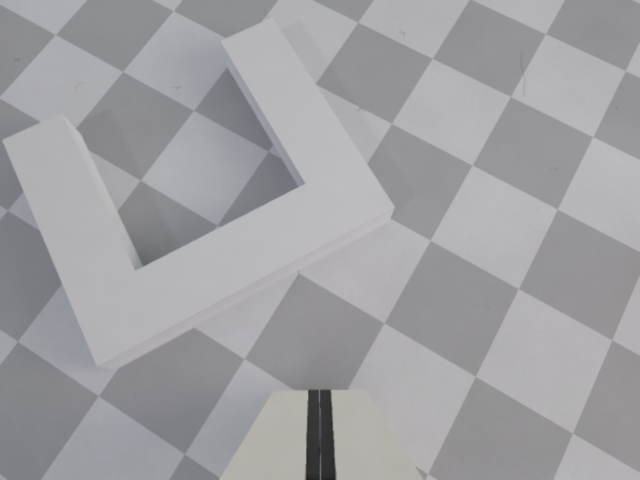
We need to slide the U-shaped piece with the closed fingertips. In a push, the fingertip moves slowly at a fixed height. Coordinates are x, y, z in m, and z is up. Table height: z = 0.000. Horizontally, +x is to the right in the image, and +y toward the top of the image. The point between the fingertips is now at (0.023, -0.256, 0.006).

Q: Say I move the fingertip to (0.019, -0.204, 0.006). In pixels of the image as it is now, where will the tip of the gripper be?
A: (304, 200)

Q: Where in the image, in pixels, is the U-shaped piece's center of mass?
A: (209, 201)

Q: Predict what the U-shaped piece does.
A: It slides, and turns counterclockwise by about 25° (seen from above).

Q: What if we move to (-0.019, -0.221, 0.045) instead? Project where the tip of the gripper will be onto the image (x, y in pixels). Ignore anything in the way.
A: (66, 204)
